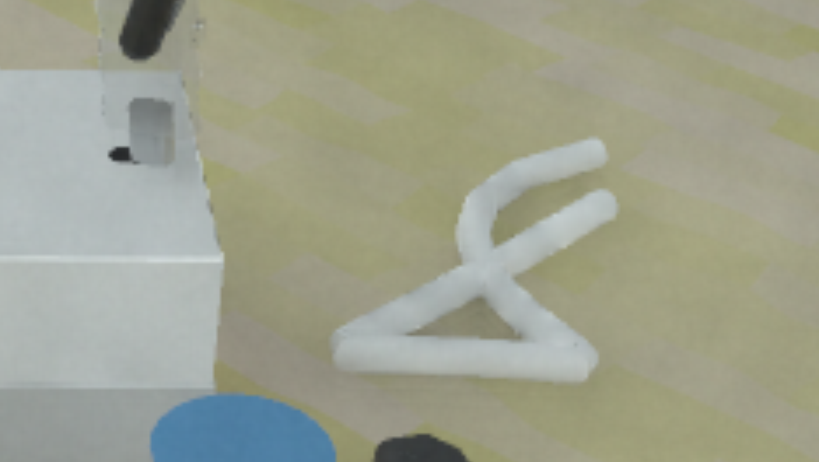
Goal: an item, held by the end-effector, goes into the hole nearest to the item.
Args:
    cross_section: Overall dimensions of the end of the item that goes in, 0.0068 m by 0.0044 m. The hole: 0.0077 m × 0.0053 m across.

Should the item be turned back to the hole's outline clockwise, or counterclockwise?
counterclockwise
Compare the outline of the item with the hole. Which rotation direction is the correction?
Counterclockwise
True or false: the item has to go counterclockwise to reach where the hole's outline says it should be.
True.
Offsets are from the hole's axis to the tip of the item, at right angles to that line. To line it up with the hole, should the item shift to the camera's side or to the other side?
the other side
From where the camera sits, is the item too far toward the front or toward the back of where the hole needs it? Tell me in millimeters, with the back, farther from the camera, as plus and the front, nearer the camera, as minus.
-6.8 mm
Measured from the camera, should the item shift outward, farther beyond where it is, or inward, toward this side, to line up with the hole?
Outward
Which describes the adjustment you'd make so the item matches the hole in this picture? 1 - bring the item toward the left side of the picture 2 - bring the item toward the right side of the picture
1
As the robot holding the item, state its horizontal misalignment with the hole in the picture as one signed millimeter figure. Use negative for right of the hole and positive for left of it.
-2.9 mm
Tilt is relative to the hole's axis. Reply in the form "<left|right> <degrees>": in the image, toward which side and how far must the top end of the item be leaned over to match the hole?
right 5
